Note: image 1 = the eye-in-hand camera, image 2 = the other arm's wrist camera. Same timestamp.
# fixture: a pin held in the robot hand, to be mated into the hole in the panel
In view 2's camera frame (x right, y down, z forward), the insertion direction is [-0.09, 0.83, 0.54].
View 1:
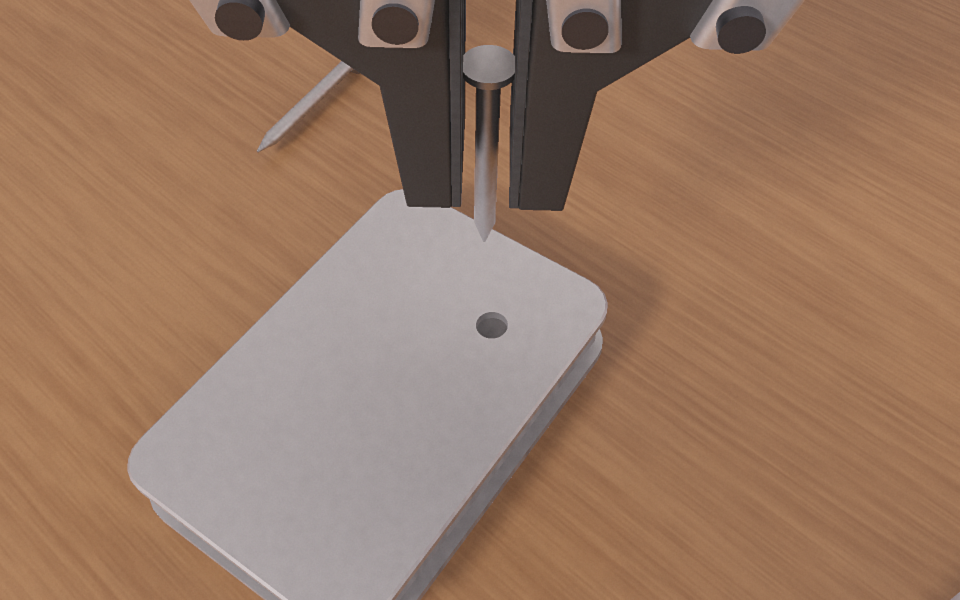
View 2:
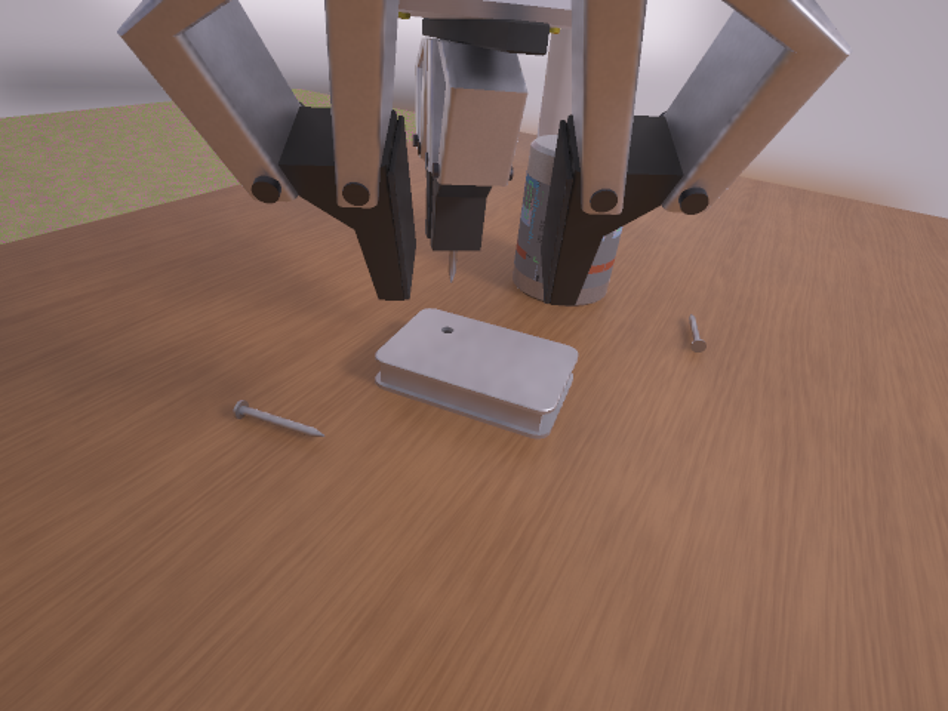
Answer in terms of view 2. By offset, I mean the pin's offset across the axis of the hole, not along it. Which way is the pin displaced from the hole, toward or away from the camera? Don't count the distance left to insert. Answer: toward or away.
toward

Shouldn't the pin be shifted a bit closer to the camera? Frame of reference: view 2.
No

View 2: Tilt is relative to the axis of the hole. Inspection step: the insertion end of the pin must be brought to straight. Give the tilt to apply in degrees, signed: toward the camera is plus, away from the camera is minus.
-2°

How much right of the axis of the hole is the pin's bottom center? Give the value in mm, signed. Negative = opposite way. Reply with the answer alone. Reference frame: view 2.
0.1

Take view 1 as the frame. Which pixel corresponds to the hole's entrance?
(491, 325)

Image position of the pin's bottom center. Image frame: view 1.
(484, 240)

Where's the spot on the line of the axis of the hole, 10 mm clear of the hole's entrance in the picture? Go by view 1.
(490, 288)

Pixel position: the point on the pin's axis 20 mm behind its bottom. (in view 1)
(486, 140)

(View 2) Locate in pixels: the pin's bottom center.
(451, 282)

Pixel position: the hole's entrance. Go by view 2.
(447, 330)

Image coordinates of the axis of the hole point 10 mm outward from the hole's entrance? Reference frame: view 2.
(449, 308)

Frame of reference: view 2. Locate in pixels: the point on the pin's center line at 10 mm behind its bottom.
(452, 257)

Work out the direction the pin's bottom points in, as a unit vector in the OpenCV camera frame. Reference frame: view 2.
[-0.08, 0.86, 0.51]

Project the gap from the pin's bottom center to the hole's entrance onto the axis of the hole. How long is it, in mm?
21.6 mm

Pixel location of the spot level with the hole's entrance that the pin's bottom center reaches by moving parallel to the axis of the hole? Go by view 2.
(447, 331)

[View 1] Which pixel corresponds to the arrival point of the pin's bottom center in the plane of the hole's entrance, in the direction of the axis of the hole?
(487, 325)
